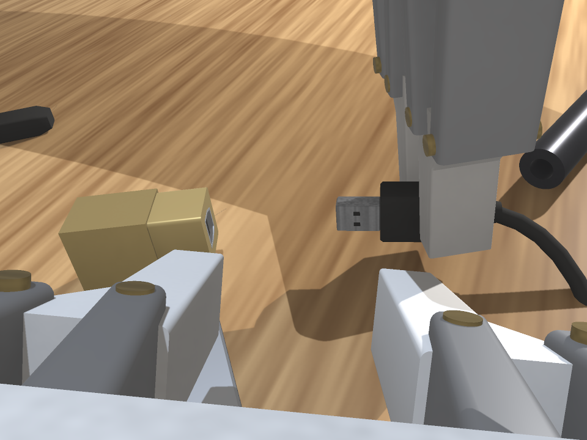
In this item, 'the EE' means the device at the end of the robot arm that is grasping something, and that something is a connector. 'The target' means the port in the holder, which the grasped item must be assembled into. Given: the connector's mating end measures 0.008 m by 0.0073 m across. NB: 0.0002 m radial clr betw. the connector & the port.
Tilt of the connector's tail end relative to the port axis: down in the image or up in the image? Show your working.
Tip at (337, 211)
20 mm back along its center line: (409, 211)
If it were straight, that would be at (408, 204)
The difference has a component of 7.8 px down in the image
At about 3.6 px/mm, that's 7.8 / 3.6 = 2.2 mm
Its tail end leans asin(2.2 / 20) = 6° that way, so its tip points up in the image
Answer: down
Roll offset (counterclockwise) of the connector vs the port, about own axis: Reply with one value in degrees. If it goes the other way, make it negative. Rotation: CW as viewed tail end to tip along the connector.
-3
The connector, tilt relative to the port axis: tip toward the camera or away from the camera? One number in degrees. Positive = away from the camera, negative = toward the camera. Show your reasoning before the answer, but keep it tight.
If it were straight, the connector would be seen about 91° from end-on
It's seen about 85° from end-on
Its tail end leans 91 - 85 = 6° toward the camera, so its tip points away from the camera
Answer: 6
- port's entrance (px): (210, 225)
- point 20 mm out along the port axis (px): (279, 218)
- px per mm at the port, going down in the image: 3.5
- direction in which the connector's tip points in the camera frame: [-0.99, 0.00, 0.17]
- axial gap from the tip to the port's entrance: 36.4 mm
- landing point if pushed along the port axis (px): (210, 225)
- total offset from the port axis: 0.1 mm
